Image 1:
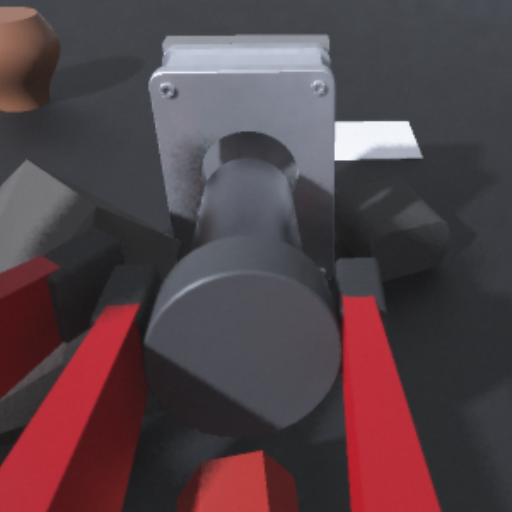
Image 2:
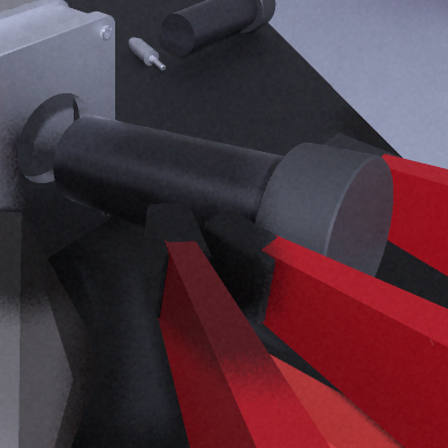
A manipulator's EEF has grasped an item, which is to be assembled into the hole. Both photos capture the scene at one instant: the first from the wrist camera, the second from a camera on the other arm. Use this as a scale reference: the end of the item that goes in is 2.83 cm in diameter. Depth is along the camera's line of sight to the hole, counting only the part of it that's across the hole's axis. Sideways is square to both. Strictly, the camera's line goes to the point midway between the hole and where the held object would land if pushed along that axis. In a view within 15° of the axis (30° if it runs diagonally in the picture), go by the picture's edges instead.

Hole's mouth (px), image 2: [55, 139]
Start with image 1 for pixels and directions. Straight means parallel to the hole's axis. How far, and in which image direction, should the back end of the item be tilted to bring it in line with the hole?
2° to the left
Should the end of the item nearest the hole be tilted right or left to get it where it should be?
right
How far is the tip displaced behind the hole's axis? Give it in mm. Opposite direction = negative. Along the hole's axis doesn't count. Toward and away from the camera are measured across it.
1.2
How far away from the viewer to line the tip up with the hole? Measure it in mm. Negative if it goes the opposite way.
-1.2
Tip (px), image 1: [248, 199]
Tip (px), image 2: [85, 158]
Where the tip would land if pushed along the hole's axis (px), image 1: [250, 177]
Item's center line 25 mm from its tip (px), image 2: [146, 176]
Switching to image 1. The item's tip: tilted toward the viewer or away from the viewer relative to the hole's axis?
Away
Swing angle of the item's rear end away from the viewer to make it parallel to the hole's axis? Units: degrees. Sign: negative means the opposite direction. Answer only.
11
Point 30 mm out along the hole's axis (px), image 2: [120, 175]
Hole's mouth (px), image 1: [249, 174]
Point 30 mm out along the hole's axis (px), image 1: [245, 223]
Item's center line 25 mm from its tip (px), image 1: [247, 231]
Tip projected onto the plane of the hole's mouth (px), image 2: [55, 142]
